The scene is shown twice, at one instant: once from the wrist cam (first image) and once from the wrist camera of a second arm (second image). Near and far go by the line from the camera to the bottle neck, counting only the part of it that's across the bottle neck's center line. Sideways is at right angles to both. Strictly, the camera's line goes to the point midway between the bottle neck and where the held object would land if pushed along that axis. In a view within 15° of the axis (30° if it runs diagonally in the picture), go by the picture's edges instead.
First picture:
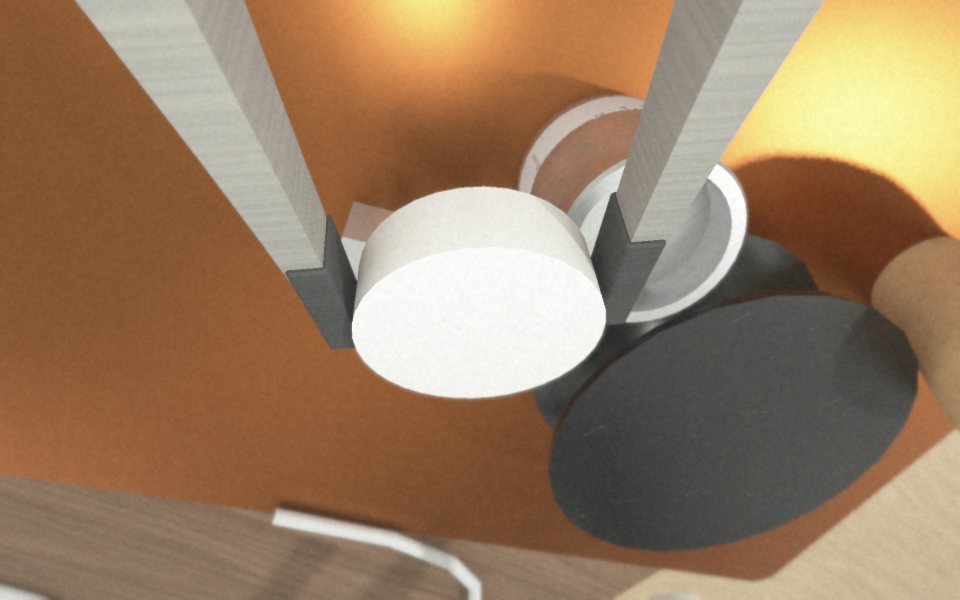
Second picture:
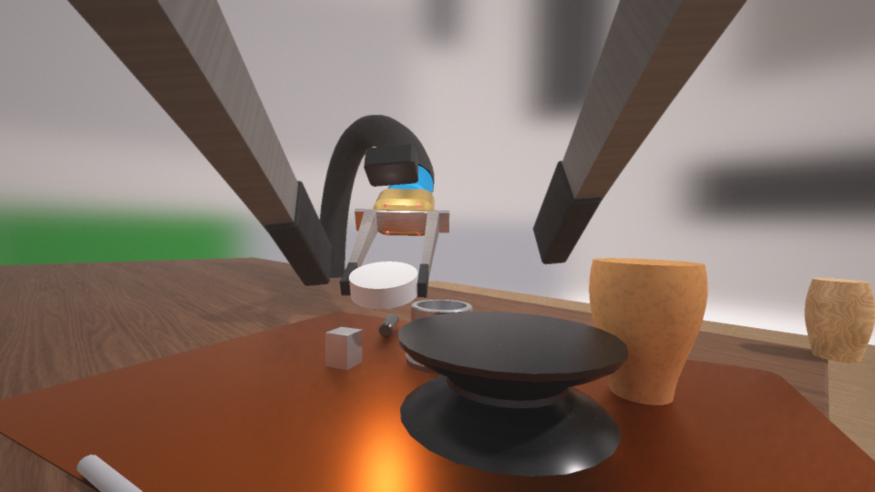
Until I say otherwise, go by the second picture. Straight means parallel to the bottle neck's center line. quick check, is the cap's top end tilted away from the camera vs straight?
no

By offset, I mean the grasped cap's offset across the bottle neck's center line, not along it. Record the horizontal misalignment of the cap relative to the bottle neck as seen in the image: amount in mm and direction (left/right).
43.7 mm left

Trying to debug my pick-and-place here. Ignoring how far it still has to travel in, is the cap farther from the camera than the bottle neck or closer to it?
Farther

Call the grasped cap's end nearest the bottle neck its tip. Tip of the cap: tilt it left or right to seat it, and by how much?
Left by 3°

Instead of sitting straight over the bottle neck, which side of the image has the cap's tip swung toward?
Right
